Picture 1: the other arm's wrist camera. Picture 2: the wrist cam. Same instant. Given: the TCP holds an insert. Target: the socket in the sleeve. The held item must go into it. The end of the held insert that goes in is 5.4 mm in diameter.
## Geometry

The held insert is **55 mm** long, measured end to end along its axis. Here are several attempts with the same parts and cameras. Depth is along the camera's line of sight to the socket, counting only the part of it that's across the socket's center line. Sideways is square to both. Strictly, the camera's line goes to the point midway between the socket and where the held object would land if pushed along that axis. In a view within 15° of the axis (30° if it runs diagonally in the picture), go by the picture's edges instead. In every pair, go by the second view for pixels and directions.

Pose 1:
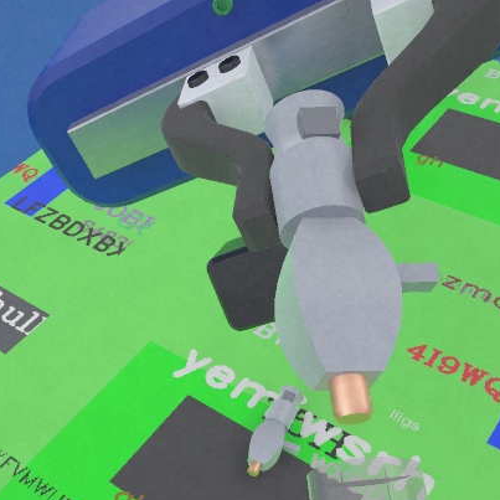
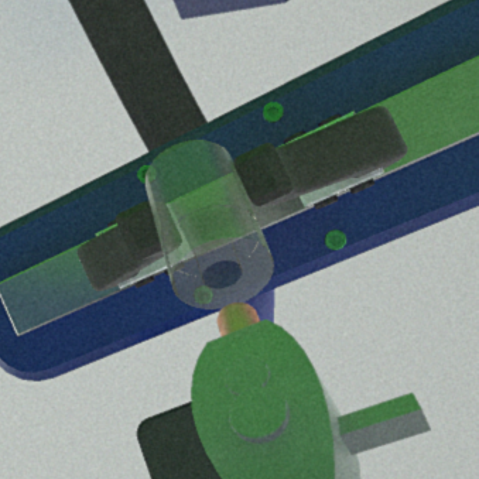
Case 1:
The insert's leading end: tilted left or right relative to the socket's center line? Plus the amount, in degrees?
0°
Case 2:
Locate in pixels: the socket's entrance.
[222, 274]
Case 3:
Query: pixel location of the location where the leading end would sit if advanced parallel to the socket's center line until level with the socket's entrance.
[222, 274]

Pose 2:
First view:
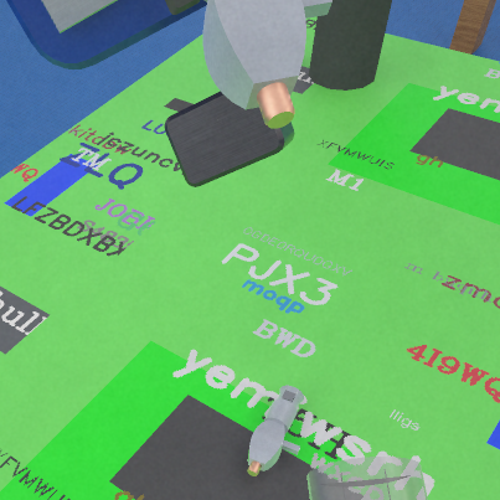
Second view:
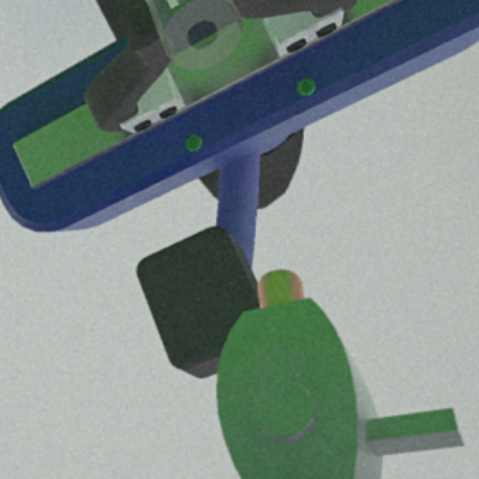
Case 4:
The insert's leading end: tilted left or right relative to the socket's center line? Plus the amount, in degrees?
Right, 11°
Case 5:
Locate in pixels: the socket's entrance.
[202, 35]
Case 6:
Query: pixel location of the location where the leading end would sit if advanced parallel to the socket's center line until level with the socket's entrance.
[182, 42]

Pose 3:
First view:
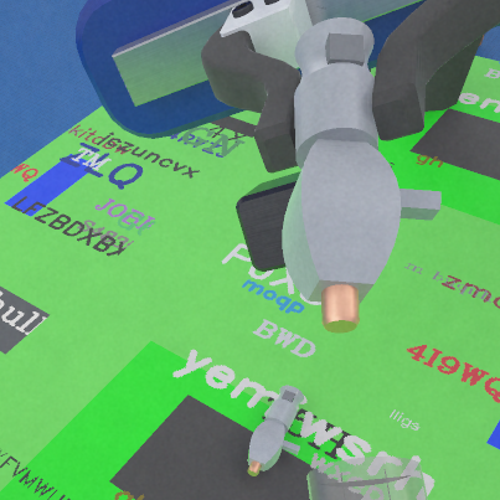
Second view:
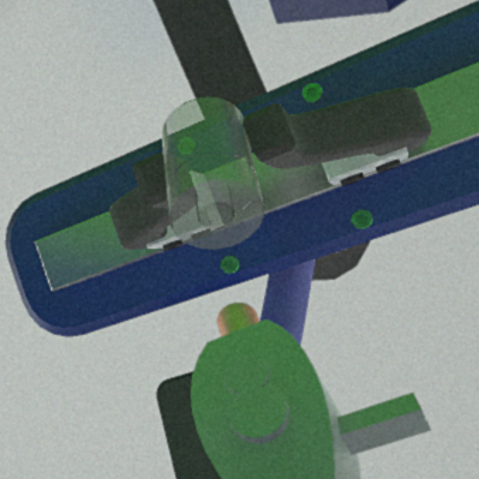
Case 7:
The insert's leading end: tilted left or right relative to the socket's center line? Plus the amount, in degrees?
Left, 7°
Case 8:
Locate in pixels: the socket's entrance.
[216, 215]
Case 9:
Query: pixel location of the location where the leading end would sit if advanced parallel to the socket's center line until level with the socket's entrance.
[218, 207]
